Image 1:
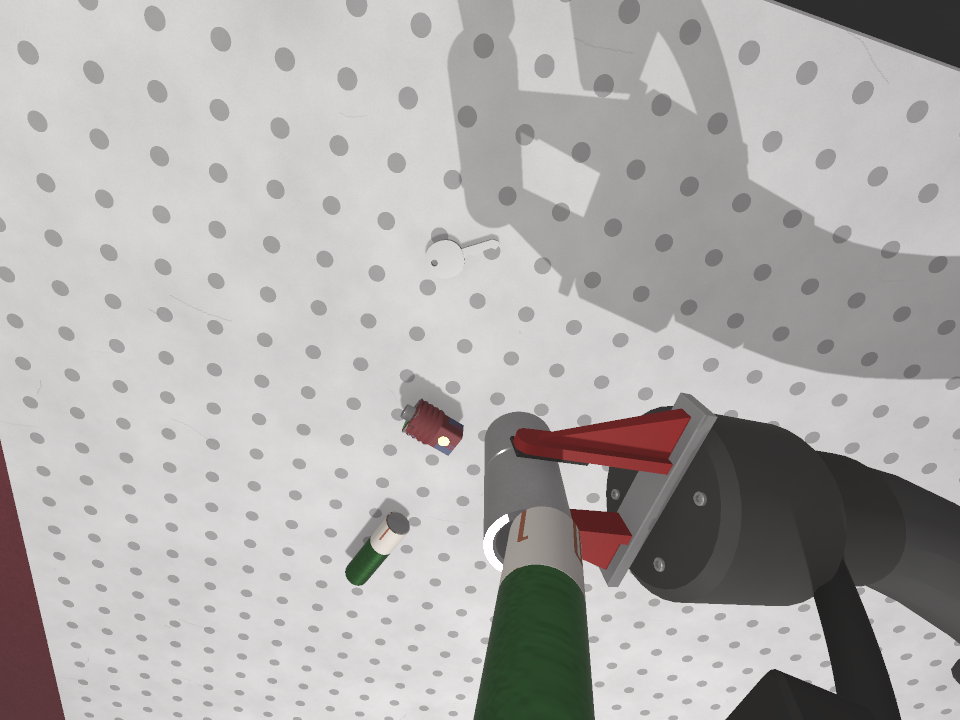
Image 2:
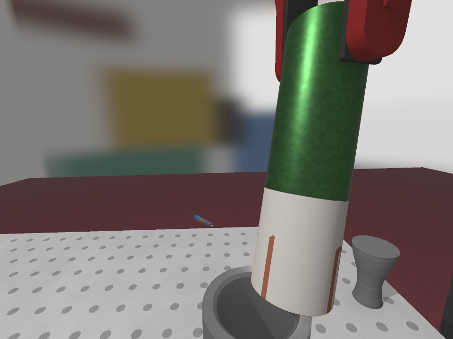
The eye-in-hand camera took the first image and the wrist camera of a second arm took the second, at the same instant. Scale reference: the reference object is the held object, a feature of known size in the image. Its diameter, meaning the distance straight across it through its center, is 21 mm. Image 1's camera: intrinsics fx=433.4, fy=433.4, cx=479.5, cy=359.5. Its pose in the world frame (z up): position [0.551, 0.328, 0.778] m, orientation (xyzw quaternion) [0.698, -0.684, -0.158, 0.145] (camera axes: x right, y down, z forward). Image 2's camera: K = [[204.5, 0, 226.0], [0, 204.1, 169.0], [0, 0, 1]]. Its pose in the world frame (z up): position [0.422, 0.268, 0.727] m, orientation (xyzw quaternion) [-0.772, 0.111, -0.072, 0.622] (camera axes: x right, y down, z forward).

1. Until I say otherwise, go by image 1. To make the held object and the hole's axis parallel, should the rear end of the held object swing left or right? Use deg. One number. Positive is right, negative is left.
+7
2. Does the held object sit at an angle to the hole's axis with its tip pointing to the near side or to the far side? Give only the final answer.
Far side
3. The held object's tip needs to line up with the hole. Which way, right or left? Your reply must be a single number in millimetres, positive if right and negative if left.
-4.7
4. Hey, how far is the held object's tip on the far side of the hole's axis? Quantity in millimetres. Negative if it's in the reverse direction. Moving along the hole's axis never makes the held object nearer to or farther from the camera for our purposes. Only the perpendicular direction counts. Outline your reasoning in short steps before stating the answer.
Image 1: tip at [544, 538], hole at [530, 545]
Image 2: tip at [289, 289], hole at [255, 301]
Let g be the gap along the axis, d the offset away from image 1's camera, and s the offset to the right in image 1
s ≈ 4.7 mm
In image 1 it looks -1.7 mm out along the axis: 0.73 g + 0.69 d - 0.01 s = -1.7
In image 2 it looks 3.9 mm out along the axis: 0.71 g - 0.4 d - 0.58 s = 3.9
Solving: g = 5.0 mm, d = -7.7 mm
Final answer: -7.7
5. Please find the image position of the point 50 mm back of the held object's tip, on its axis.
[535, 698]
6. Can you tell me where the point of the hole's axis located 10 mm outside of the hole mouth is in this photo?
[533, 572]
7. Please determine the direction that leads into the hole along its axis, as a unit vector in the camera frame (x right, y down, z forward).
[0.02, -0.39, 0.92]
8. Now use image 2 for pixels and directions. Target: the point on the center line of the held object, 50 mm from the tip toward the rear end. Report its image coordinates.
[316, 105]
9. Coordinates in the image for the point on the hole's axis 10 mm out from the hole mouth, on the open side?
[256, 270]
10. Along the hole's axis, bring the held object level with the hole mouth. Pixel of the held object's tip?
[288, 304]
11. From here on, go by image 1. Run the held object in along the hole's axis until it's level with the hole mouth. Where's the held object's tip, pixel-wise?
[542, 525]
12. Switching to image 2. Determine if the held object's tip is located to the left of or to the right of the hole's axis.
Right
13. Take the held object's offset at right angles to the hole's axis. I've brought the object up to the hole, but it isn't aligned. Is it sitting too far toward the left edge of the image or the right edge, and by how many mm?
The right edge, 9.0 mm
